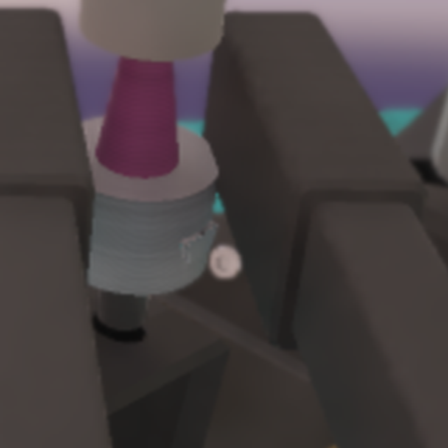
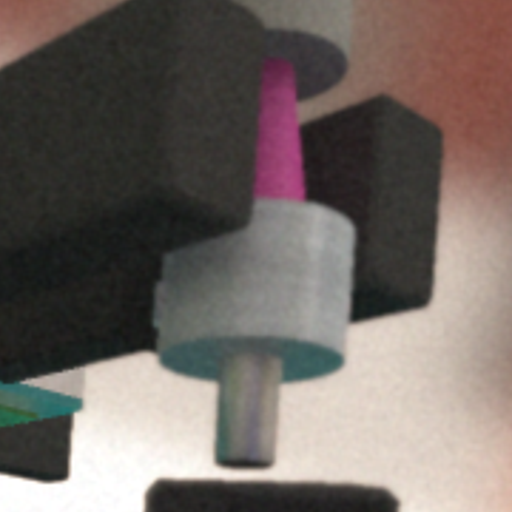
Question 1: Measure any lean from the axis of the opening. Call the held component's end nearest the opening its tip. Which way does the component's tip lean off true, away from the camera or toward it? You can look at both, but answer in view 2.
Toward

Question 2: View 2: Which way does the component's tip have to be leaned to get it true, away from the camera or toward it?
Away
